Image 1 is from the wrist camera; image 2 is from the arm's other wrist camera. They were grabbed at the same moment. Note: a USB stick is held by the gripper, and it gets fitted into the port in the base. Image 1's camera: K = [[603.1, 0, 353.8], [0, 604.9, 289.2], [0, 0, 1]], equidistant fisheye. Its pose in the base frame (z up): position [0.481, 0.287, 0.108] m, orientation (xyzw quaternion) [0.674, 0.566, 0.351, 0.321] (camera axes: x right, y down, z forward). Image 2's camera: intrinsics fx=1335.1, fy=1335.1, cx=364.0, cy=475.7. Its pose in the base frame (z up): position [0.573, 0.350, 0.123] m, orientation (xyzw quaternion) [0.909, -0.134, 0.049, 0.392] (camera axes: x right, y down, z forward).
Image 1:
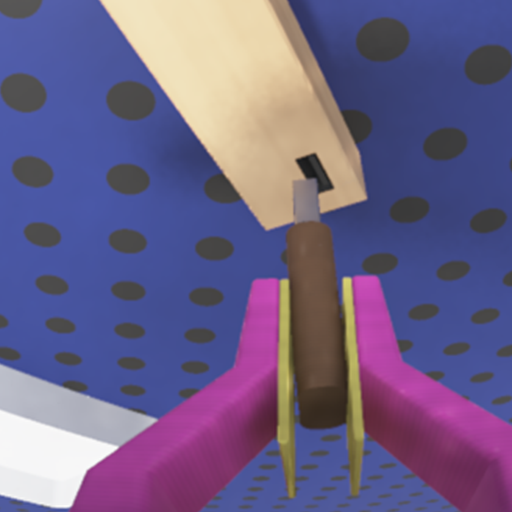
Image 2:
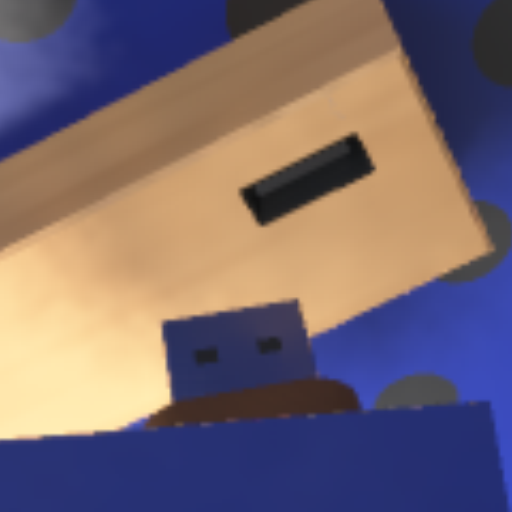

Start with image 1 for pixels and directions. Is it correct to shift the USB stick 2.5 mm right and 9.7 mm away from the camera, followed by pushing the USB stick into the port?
Not yet. Twist the USB stick 20° counterclockwise, as seen from its tail end. Then make that move, and slide it straight in.

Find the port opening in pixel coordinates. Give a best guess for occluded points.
(315, 174)

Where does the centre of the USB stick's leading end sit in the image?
(305, 200)

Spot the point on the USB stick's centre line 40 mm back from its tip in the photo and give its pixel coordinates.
(322, 400)

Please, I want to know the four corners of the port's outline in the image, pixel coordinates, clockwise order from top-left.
(294, 159), (315, 152), (335, 188), (315, 195)

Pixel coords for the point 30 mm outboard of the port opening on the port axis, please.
(326, 289)

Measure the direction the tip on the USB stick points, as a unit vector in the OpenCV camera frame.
[-0.11, -0.83, 0.55]

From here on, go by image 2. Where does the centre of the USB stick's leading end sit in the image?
(232, 328)

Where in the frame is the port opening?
(307, 180)

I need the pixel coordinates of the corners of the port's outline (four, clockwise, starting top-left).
(237, 190), (356, 131), (376, 170), (260, 228)

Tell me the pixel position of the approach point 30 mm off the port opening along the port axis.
(370, 389)

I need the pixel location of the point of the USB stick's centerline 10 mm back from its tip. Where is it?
(248, 405)

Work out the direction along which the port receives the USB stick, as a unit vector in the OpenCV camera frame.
[-0.19, -0.70, 0.69]

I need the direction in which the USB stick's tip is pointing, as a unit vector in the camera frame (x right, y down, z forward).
[-0.19, -0.70, 0.69]

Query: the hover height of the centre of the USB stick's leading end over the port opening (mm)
16.1 mm

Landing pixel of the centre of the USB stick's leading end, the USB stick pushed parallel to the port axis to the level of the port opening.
(211, 222)

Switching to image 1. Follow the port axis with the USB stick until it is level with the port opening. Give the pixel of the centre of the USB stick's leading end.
(300, 142)
